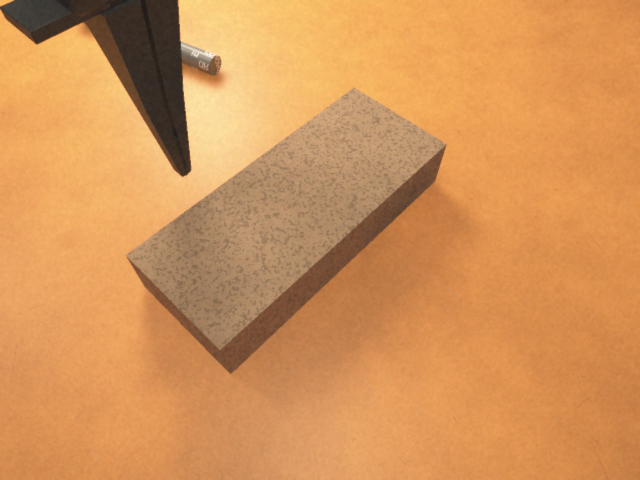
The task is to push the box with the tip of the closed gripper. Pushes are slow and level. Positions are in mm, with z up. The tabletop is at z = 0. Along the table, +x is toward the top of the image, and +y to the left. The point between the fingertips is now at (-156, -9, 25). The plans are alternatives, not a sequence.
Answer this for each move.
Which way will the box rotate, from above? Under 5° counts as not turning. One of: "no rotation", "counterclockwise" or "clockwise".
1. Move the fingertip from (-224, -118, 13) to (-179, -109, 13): counterclockwise
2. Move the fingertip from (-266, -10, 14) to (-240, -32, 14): no rotation
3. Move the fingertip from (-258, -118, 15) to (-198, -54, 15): clockwise
